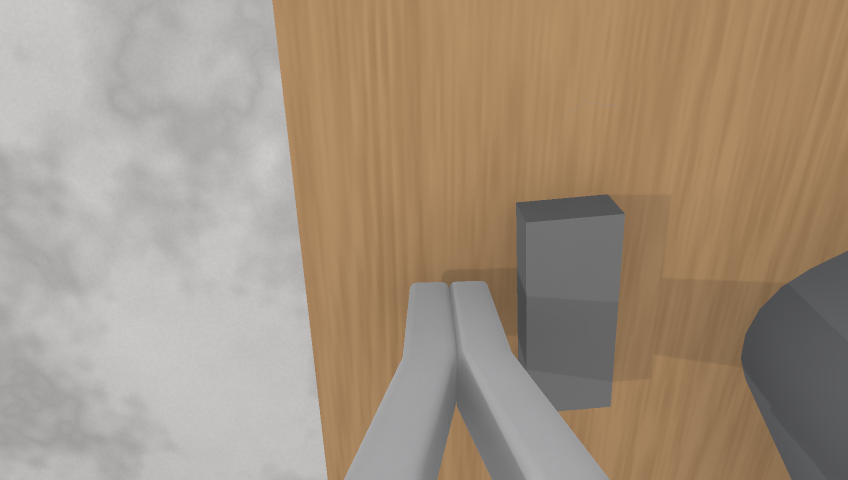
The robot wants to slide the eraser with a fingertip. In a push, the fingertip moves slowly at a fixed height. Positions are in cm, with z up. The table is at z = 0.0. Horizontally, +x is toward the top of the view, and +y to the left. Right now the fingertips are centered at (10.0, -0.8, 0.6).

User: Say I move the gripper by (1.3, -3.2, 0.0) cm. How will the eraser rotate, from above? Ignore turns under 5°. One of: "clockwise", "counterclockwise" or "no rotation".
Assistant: clockwise
